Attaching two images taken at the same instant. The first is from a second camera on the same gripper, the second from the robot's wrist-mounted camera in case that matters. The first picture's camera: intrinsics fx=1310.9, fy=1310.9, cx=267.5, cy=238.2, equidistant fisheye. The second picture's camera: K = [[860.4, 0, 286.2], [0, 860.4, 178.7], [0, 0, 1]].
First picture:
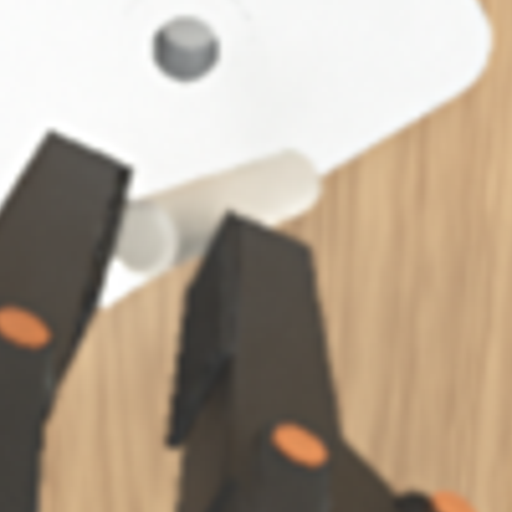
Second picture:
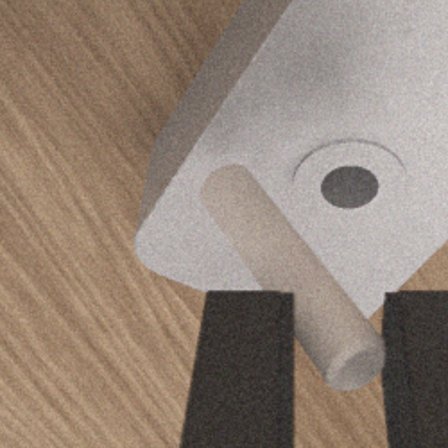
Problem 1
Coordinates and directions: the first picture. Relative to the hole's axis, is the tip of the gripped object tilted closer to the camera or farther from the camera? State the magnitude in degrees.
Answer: farther, 9°
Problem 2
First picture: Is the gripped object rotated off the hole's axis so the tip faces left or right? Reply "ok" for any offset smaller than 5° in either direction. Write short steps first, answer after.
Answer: Tip at [293, 179]
30 mm back along its center line: [193, 218]
If it were straight, that would be at [301, 264]
The difference has a component of 108.4 px left
At about 8.2 px/mm, that's 108.4 / 8.2 = 13.2 mm
Its tail end leans asin(13.2 / 30) = 26° that way, so its tip points right
Answer: right
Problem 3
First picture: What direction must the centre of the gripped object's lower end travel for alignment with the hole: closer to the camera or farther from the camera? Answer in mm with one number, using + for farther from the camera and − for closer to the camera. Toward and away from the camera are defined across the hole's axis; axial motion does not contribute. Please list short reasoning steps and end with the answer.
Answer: The first picture: tip at [293, 179], hole at [185, 49]
The second picture: tip at [224, 184], hole at [349, 187]
Let g be the gap along the axis, d the offset away from the first picture's camera, and s the offset to the right in the first picture
s ≈ 16.0 mm
In the first picture it looks 15.5 mm out along the axis: 0.25 g + 0.95 d - 0.16 s = 15.5
In the second picture it looks -2.0 mm out along the axis: 0.66 g - 0.71 d + 0.24 s = -2.0
Solving: g = 9.0 mm, d = 16.6 mm
Answer: -16.6
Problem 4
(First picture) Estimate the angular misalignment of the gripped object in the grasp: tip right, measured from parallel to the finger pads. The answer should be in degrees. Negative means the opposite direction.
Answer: +27
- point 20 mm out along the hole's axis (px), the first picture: [178, 87]
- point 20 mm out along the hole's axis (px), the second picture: [355, 269]
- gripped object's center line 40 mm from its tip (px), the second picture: [347, 350]
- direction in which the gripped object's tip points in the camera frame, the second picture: [-0.46, -0.54, 0.71]
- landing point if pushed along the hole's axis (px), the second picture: [227, 150]
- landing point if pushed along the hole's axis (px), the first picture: [291, 159]
